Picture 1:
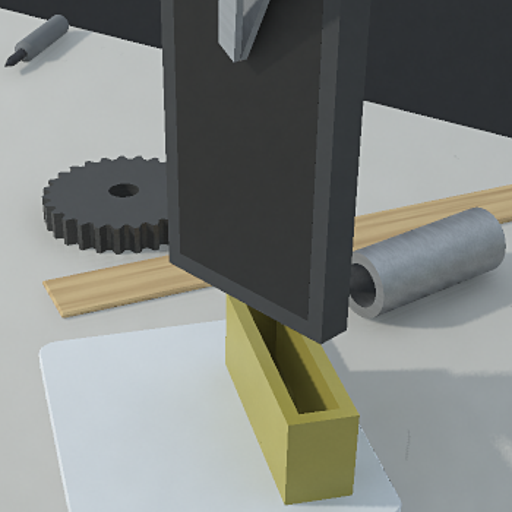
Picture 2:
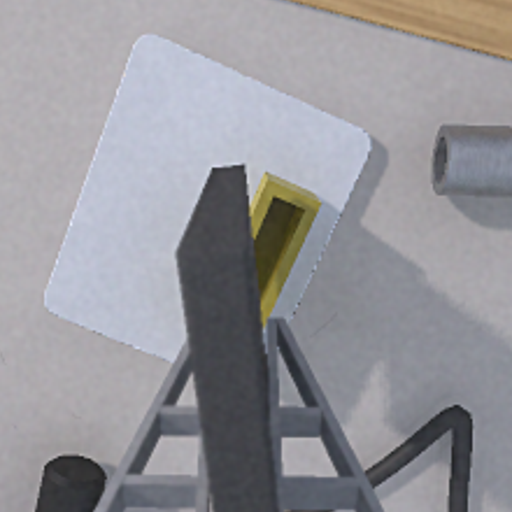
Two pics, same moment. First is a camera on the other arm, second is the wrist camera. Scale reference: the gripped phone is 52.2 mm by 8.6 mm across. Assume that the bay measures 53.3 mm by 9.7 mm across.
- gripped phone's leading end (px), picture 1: (253, 297)
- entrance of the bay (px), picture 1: (287, 347)
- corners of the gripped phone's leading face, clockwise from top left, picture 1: (173, 264), (194, 255), (342, 332), (320, 344)
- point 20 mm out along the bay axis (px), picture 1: (290, 276)
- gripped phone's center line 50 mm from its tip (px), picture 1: (256, 97)
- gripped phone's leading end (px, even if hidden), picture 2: (240, 264)
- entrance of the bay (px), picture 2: (251, 288)
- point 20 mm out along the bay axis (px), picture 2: (252, 306)
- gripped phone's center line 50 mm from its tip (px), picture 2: (239, 314)
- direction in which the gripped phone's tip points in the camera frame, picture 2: [0.01, -0.32, 0.95]
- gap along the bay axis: 0.0109 m
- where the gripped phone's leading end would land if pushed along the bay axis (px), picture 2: (240, 255)
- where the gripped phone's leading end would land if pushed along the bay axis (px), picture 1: (252, 335)

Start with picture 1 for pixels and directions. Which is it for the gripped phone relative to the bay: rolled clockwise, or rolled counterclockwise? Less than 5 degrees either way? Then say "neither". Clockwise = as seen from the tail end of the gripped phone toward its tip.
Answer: counterclockwise

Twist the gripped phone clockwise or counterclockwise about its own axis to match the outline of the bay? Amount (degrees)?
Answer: clockwise, 30 degrees

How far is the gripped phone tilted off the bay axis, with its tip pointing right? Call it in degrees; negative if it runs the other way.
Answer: 0

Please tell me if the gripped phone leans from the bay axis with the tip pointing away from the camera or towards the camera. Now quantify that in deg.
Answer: 0 degrees

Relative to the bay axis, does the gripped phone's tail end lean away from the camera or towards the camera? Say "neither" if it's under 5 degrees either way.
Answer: neither

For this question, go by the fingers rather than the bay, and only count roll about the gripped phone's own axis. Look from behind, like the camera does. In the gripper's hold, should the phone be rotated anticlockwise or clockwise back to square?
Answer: It should be rotated clockwise by 7 degrees.

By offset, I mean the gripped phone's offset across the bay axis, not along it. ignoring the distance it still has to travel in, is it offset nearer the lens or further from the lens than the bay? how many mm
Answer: further from the lens, 5.3 mm

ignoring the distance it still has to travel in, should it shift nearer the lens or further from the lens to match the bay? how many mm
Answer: nearer the lens, 5.3 mm

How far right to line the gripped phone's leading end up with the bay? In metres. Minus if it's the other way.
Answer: 0.0085
